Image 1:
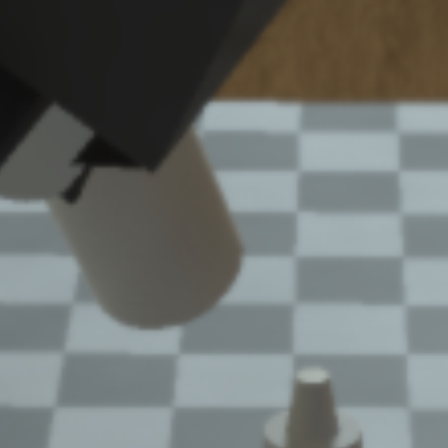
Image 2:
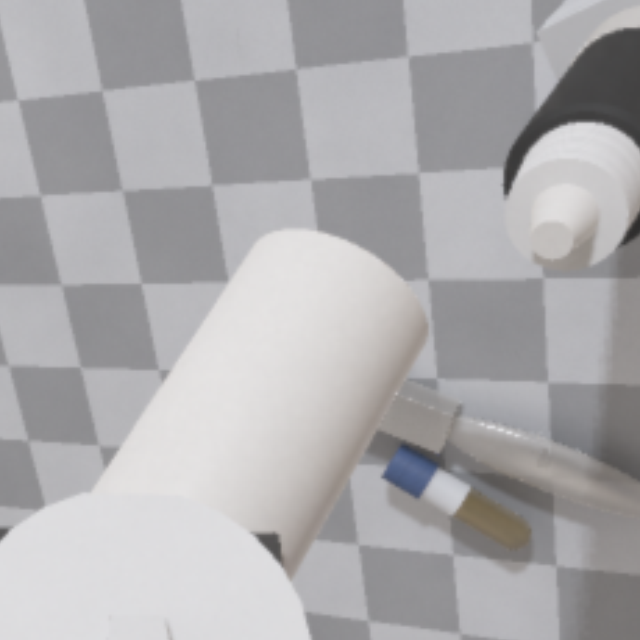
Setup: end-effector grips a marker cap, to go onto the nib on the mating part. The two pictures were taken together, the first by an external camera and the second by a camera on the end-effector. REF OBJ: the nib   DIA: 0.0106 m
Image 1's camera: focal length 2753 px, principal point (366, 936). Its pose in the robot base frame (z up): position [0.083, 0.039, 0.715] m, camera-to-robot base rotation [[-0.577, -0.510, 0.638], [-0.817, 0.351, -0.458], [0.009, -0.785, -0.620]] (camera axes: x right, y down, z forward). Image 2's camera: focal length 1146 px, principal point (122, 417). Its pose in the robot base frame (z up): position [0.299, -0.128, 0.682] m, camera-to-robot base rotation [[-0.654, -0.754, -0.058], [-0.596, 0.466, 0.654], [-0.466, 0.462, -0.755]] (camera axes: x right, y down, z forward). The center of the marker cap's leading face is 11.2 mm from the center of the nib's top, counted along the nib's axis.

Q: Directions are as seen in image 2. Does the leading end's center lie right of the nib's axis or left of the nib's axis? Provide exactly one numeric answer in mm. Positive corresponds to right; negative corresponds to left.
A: -13.2
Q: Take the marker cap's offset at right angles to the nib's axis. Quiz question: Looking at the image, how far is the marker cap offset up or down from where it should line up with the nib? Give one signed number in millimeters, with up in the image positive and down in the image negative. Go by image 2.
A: -3.0 mm
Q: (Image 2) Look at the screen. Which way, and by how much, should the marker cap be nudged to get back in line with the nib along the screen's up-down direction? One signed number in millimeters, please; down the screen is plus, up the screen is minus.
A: -3.0 mm
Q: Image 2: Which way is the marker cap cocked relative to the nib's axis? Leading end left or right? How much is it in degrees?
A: 7.6° right
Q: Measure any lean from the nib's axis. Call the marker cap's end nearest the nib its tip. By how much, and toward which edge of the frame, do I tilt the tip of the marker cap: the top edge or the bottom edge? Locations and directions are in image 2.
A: 29.0° toward the bottom edge
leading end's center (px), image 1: (167, 265)
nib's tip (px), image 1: (312, 375)
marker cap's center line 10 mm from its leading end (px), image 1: (135, 196)
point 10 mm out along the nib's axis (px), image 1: (312, 278)
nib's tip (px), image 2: (551, 240)
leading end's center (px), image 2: (338, 295)
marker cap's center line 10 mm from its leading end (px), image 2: (275, 397)
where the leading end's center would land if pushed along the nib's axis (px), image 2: (381, 244)
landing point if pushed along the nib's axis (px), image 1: (171, 374)
